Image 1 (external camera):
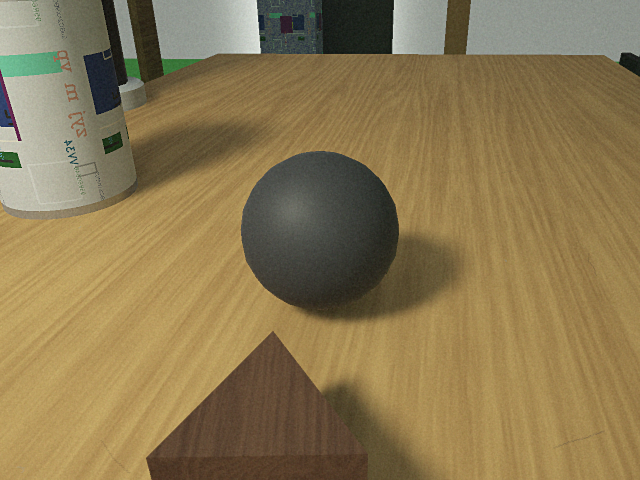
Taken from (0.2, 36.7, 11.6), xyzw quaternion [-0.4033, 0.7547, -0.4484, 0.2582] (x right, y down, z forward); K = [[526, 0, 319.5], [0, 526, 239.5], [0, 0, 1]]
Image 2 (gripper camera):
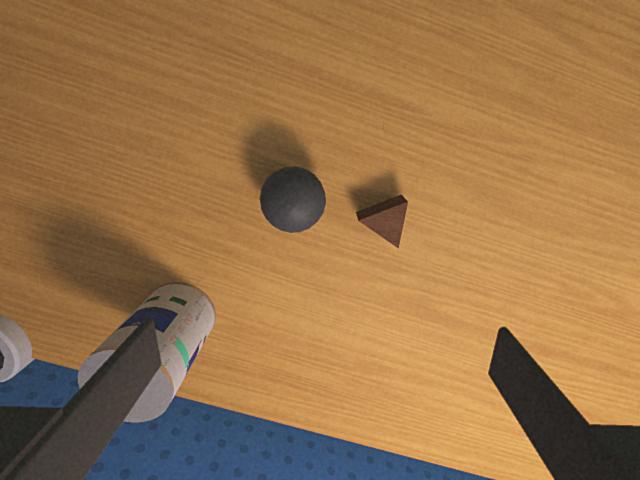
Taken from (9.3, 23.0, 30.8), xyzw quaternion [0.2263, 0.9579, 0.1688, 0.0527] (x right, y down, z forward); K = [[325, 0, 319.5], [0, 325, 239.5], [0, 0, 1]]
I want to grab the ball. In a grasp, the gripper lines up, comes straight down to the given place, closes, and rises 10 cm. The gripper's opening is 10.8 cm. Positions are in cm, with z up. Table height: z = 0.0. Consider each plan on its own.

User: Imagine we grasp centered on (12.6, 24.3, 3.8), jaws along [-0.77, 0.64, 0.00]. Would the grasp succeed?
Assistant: No.

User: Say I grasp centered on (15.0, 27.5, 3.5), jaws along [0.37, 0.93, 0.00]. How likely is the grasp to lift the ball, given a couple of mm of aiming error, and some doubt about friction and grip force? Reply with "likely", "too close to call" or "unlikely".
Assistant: likely

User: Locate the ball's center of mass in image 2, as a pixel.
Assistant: (293, 199)
